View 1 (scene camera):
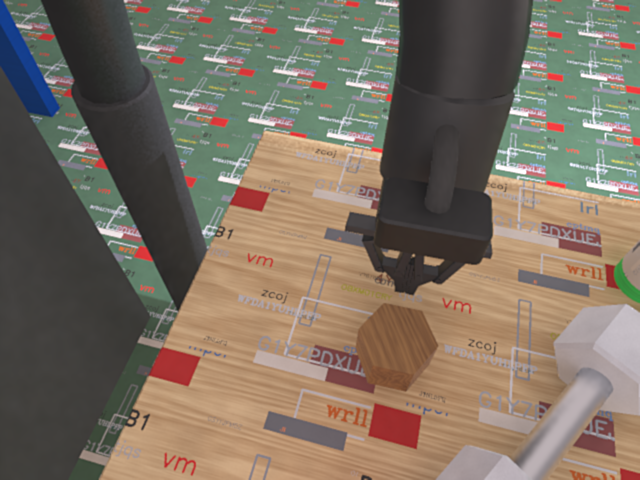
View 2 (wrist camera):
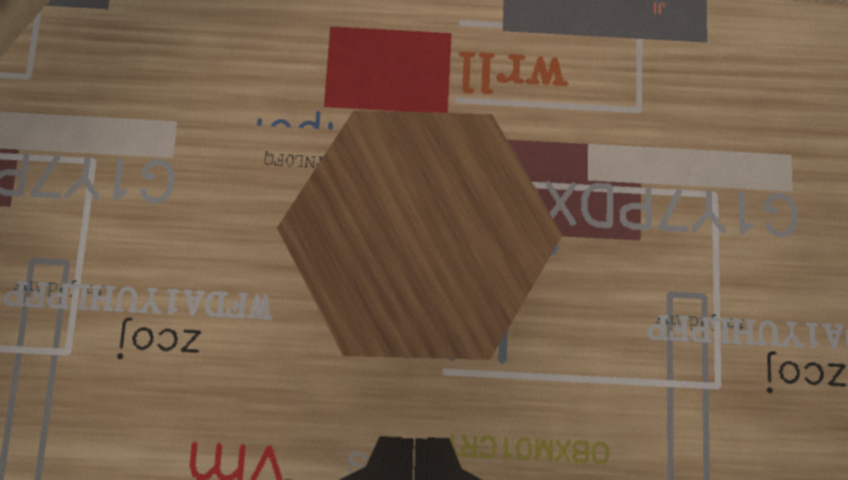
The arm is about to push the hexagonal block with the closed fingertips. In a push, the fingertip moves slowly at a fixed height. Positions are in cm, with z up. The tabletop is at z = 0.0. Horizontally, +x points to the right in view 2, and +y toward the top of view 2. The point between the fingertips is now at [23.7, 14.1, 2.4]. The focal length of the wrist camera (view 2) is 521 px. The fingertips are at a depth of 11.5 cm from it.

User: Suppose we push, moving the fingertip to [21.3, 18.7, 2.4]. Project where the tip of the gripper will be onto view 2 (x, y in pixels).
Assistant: [311, 255]

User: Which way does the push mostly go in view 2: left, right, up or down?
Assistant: up

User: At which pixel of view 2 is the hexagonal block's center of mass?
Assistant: [419, 242]

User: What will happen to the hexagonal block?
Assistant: It slides, and turns clockwise by about 30° (seen from above).
